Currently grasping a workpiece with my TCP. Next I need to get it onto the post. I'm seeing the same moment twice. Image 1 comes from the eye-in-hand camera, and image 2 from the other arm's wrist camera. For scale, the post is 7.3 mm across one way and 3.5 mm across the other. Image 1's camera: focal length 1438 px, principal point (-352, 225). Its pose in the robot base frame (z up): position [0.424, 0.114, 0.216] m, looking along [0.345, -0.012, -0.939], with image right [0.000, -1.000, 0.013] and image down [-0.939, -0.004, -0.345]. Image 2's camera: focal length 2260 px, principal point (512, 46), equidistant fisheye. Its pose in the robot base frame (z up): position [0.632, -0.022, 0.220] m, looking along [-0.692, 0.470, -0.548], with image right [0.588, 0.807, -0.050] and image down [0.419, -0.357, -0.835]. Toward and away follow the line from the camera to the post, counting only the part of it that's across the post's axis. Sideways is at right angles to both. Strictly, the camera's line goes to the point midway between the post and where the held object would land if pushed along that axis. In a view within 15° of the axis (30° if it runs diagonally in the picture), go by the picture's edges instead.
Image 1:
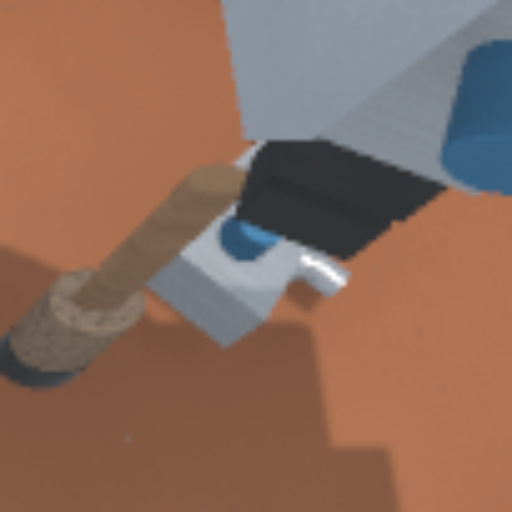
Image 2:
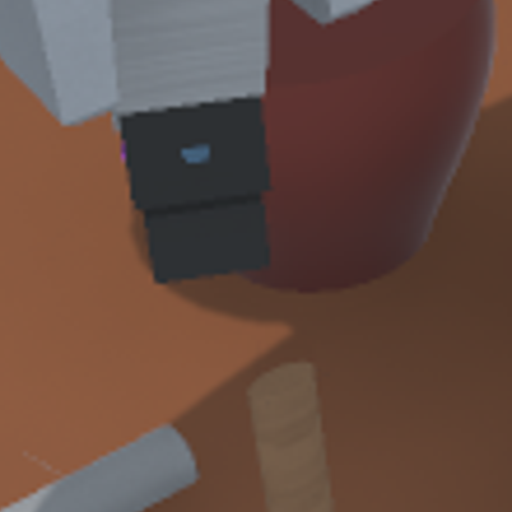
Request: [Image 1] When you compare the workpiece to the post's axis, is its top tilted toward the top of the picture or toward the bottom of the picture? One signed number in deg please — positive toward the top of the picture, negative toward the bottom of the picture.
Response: 2
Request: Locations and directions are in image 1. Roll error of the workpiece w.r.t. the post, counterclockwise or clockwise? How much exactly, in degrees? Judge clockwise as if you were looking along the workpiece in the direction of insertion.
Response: clockwise, 24 degrees
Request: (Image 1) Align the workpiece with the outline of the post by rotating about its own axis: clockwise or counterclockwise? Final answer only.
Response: counterclockwise
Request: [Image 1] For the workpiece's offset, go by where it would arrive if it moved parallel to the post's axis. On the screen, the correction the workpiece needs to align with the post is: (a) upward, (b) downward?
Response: (a) upward
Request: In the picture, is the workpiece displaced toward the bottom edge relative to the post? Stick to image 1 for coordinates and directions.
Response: Yes
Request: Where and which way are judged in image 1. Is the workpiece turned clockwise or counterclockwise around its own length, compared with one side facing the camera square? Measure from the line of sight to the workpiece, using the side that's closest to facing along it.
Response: counterclockwise
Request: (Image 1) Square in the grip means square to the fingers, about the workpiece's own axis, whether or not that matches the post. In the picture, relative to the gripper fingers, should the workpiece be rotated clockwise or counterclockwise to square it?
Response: It should be rotated counterclockwise.
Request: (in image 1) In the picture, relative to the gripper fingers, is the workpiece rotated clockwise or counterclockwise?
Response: It's rotated clockwise.
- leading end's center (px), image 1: (298, 208)
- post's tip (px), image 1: (222, 179)
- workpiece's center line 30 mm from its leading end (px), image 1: (461, 61)
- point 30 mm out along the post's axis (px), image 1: (355, 49)
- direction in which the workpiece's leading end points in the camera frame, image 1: [0.00, 0.37, 0.93]
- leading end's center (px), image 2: (208, 253)
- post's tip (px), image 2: (280, 379)
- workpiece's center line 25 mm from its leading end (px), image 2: (180, 38)
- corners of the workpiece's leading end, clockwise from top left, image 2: (147, 237), (261, 221), (272, 269), (154, 286)
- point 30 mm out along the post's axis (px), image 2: (243, 129)
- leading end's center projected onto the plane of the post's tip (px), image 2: (224, 345)
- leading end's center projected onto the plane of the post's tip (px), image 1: (249, 248)
